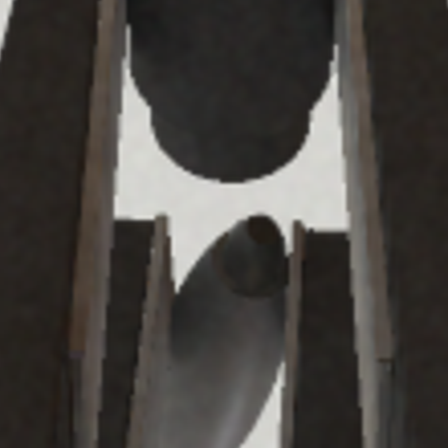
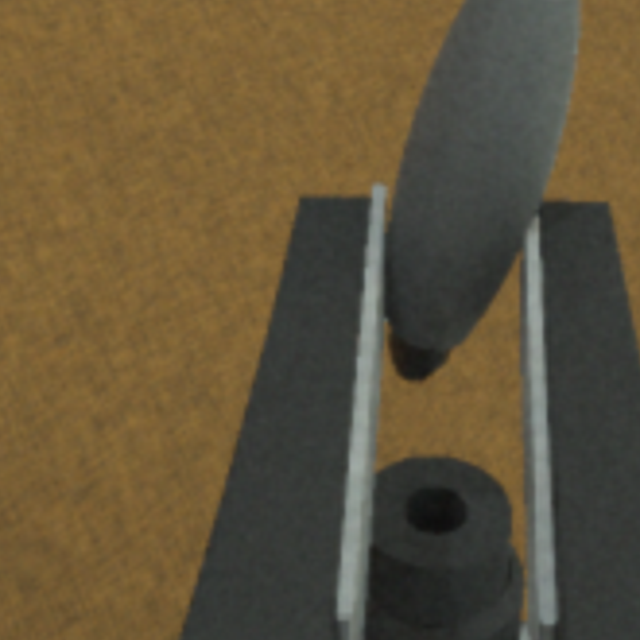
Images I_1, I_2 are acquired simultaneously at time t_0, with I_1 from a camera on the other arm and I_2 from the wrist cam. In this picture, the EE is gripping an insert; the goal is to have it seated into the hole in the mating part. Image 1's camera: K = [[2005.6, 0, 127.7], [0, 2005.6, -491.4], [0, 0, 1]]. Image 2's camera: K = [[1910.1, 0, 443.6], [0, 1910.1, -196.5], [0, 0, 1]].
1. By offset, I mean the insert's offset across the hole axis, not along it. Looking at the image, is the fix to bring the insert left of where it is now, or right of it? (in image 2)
The fix is to bring it right.

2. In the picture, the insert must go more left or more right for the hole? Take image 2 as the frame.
More right

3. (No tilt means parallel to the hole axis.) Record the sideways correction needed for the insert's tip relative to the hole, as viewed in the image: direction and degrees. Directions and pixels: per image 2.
Right, 11°

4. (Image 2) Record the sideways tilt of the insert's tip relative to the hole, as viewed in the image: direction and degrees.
Left, 11°

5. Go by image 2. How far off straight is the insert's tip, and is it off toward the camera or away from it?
2°, toward the camera

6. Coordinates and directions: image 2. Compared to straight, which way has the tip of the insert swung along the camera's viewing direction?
Toward the camera

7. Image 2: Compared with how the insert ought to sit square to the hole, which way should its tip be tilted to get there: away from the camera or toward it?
Away from the camera
